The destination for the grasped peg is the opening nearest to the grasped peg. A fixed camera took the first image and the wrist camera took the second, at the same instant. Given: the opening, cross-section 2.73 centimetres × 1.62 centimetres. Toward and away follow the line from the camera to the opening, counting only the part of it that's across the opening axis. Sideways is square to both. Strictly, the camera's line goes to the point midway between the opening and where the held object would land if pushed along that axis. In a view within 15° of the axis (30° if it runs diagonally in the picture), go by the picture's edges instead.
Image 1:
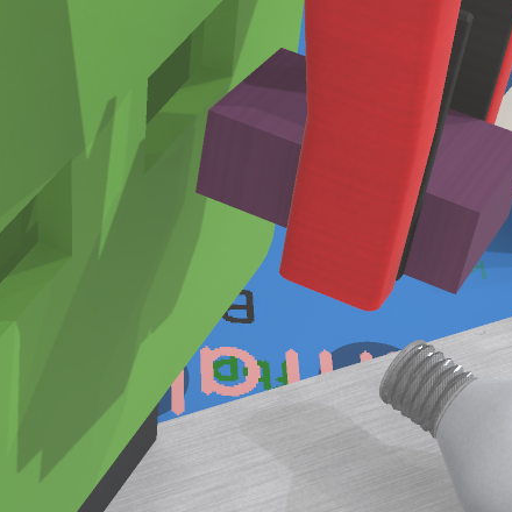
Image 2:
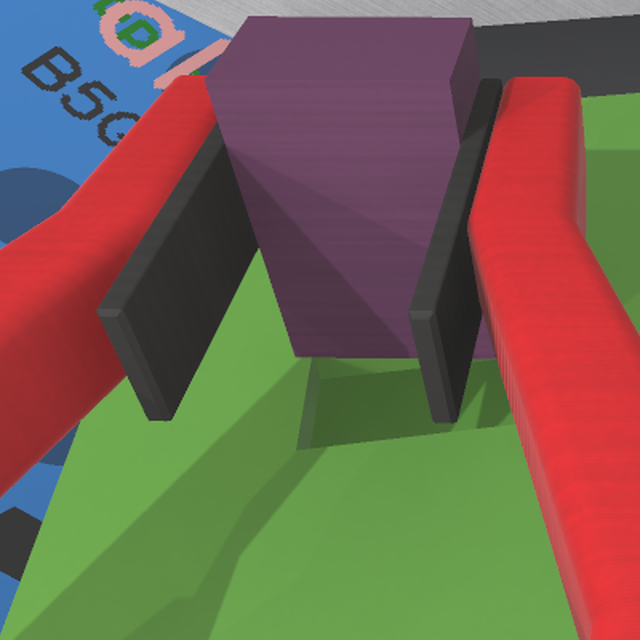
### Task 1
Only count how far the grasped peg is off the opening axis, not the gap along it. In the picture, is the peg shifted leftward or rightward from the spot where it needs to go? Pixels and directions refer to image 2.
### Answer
It's shifted rightward.
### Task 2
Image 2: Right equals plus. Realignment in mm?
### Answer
-1 mm
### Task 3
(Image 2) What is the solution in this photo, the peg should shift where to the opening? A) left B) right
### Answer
A
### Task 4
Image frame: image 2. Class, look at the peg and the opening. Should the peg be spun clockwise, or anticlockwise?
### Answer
anticlockwise
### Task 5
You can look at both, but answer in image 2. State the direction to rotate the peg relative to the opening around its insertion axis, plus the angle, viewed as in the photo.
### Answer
counterclockwise, 9.4°
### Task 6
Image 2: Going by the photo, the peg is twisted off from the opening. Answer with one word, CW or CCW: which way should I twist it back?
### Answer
CCW
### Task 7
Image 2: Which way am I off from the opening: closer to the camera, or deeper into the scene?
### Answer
Deeper into the scene.
